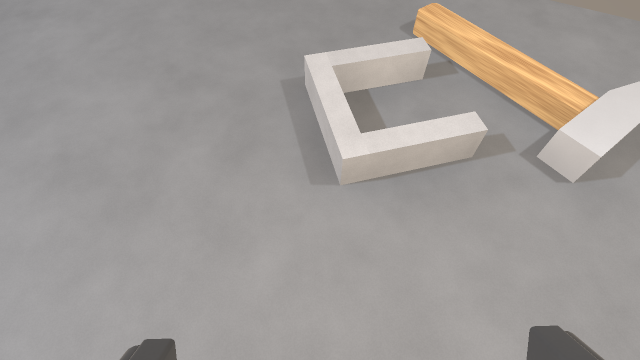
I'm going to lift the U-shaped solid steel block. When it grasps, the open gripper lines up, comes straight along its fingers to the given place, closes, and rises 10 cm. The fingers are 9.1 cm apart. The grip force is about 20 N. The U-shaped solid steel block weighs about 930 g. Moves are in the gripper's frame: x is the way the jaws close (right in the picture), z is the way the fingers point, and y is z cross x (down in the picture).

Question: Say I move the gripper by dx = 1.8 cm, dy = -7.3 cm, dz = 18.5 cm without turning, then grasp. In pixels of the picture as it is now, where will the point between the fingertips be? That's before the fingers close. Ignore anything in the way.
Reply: (347, 97)

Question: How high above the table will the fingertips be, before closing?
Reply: 1.1 cm

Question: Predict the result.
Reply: It's held firmly, and lifts cleanly.

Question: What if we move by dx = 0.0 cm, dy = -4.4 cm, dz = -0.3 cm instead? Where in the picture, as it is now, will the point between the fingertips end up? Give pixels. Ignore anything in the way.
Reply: (355, 192)

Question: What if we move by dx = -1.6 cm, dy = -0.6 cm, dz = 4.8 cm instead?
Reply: (298, 260)

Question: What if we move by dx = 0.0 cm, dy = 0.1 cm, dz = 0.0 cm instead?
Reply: (353, 357)
